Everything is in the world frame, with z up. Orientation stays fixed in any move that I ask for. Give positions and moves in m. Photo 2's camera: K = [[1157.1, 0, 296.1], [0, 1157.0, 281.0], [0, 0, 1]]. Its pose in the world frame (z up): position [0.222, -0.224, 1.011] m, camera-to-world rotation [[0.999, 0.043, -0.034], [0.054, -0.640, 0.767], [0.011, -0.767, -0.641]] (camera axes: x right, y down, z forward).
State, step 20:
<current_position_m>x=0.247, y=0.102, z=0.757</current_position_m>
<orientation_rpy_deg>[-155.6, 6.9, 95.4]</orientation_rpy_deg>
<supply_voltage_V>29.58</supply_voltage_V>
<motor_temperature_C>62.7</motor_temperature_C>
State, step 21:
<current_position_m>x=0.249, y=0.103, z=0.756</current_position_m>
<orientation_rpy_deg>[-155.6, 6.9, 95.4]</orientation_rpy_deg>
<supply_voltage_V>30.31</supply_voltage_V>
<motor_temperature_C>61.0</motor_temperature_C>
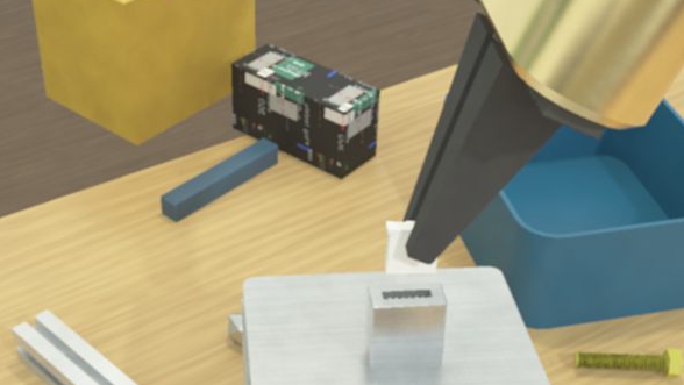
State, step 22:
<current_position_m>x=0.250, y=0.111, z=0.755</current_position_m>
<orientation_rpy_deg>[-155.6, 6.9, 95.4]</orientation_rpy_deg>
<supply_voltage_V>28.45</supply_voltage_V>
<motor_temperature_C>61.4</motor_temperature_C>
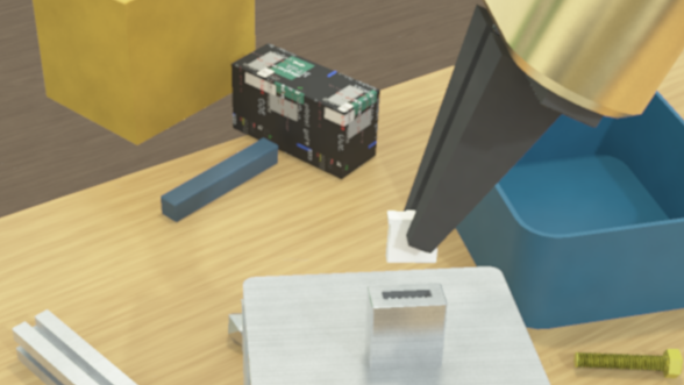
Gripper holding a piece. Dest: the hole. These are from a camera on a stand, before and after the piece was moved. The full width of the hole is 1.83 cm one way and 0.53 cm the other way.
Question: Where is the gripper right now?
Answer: x=0.250, y=0.111, z=0.755

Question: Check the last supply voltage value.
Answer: 28.45 V
